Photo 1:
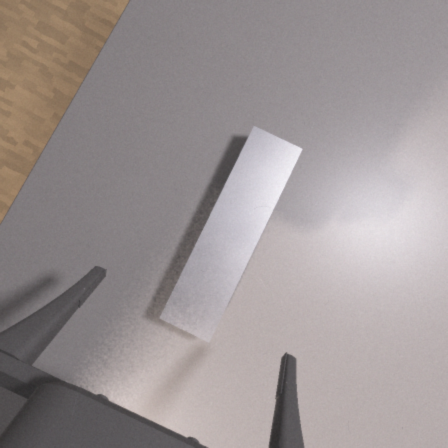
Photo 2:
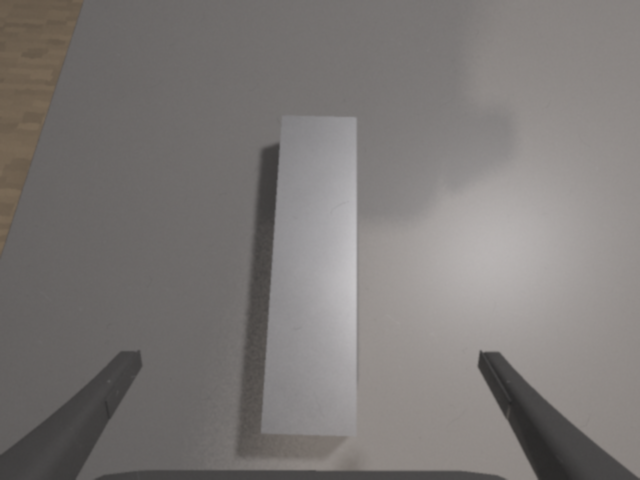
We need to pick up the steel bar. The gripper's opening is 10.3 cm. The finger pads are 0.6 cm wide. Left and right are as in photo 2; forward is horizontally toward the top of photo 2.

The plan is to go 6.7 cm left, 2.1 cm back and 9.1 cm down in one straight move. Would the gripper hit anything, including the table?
Yes
